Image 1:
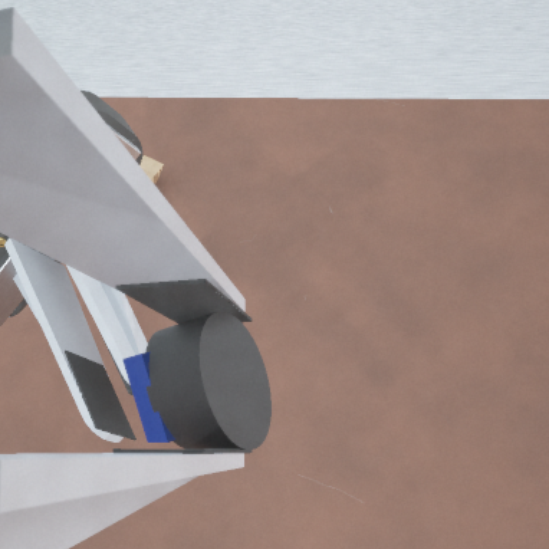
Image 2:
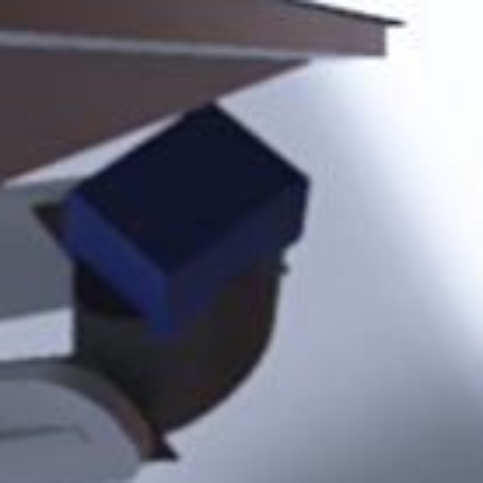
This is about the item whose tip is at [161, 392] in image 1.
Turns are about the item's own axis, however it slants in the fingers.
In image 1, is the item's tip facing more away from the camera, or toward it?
away

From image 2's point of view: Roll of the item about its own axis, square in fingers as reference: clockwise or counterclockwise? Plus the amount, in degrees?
clockwise, 19.5 degrees

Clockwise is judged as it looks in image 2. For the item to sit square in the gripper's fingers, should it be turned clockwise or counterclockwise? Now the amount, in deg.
counterclockwise, 19.5 degrees

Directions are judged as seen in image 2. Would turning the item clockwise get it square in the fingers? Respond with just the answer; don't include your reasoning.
no
